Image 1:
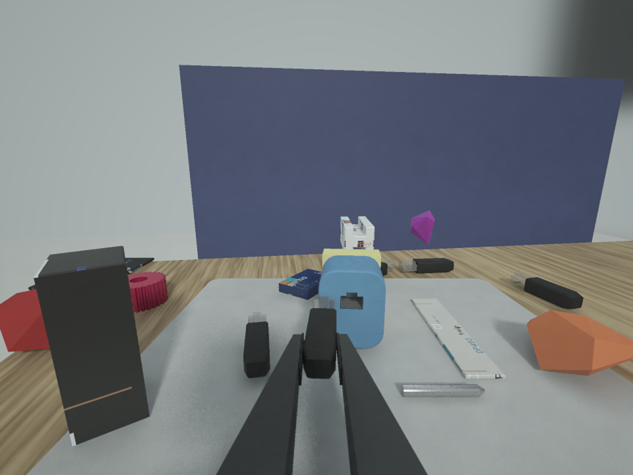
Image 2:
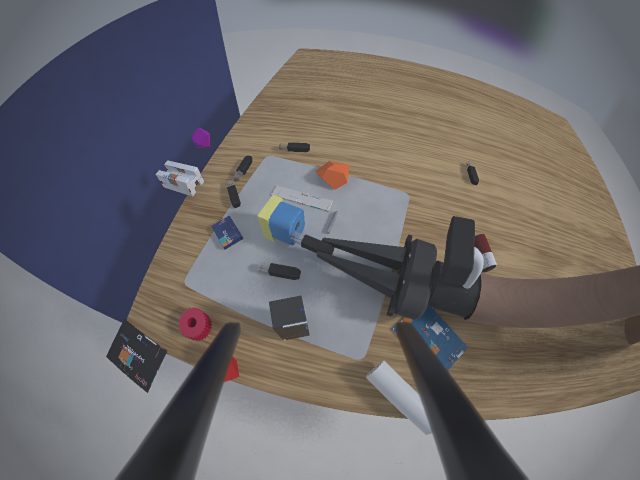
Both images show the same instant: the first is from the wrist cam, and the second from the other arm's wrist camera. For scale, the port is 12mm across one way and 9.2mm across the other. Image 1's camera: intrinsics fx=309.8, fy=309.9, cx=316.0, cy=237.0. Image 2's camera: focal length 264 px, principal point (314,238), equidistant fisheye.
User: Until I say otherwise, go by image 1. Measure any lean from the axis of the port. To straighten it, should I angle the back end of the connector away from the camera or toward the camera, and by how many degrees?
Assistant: Toward the camera, 2 degrees
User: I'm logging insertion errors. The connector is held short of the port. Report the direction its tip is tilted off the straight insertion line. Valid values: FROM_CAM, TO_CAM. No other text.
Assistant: TO_CAM
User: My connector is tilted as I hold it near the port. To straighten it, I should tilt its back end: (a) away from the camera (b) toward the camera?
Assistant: b
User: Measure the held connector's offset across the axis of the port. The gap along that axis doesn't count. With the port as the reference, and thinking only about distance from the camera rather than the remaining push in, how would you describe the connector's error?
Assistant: Further from the camera than the target
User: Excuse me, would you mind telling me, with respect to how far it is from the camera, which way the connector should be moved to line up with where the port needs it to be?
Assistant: Nearer the camera
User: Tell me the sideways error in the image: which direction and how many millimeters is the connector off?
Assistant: Left, 15 mm
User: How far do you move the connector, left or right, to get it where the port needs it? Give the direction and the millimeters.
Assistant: 15 mm right
